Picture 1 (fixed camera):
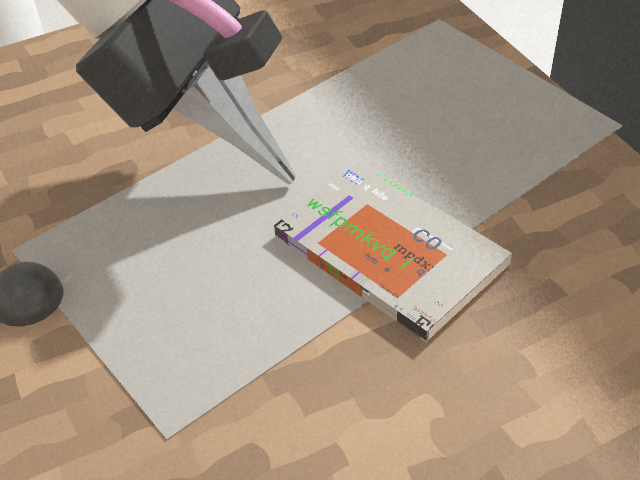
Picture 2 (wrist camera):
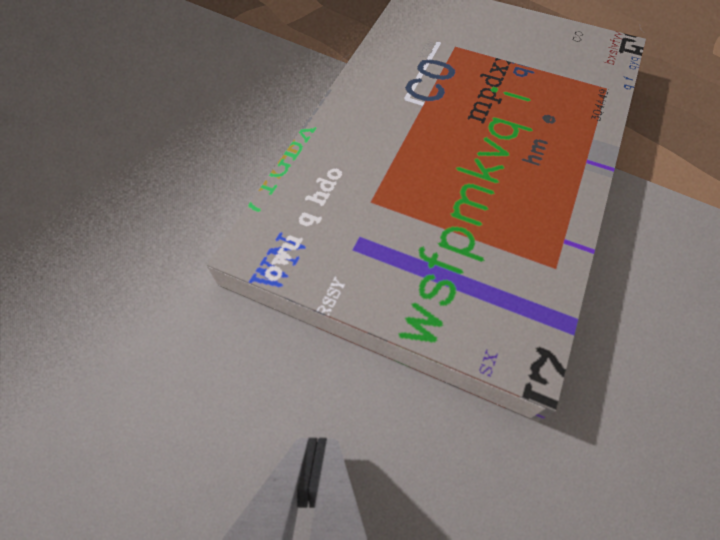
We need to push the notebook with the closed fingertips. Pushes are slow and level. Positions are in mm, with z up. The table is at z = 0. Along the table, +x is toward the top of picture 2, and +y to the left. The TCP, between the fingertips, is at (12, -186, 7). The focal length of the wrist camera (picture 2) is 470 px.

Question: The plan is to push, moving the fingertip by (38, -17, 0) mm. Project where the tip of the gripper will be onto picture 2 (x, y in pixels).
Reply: (386, 296)

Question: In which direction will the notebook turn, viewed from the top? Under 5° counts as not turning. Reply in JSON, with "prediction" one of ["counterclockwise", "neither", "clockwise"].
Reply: {"prediction": "neither"}

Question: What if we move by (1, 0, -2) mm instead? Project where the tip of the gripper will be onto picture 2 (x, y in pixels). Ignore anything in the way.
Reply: (318, 443)

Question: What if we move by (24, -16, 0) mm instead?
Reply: (387, 345)
